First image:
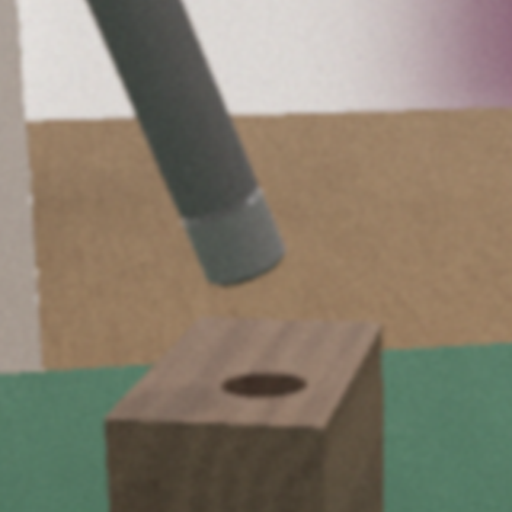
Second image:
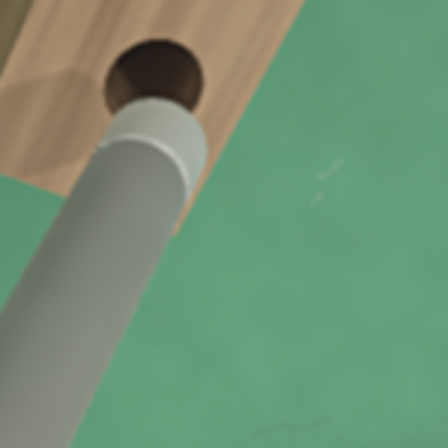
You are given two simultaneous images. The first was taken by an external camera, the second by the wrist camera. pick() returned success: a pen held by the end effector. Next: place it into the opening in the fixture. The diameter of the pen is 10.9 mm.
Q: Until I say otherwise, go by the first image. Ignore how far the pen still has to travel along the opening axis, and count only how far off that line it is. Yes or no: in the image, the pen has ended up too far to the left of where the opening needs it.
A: Yes
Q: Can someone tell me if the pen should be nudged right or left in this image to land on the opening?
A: It should be nudged right.
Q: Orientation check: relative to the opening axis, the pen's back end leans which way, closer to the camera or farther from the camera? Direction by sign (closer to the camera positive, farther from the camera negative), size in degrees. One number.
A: 4.8
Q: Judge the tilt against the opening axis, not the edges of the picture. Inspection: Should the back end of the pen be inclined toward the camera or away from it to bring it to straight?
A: The back end should be inclined 4.8° away from the camera.
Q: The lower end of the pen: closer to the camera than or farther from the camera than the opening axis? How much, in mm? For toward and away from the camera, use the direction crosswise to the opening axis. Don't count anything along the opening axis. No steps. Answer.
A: 0.4 mm farther
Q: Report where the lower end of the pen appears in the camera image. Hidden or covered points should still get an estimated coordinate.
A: (249, 271)
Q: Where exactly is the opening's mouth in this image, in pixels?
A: (264, 385)
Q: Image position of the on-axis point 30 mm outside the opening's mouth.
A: (257, 157)
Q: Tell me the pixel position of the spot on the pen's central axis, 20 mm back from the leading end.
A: (188, 128)
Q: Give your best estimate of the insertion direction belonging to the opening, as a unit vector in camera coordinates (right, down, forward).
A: [-0.01, 0.96, 0.28]
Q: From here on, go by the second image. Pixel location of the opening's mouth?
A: (153, 87)
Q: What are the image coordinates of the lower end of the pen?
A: (158, 143)
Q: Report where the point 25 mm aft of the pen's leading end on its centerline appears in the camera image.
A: (94, 262)
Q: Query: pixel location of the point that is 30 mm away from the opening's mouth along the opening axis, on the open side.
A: (189, 217)
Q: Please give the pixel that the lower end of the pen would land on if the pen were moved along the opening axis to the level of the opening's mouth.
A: (141, 82)
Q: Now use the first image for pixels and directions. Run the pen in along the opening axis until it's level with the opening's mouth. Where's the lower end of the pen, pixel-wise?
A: (252, 384)
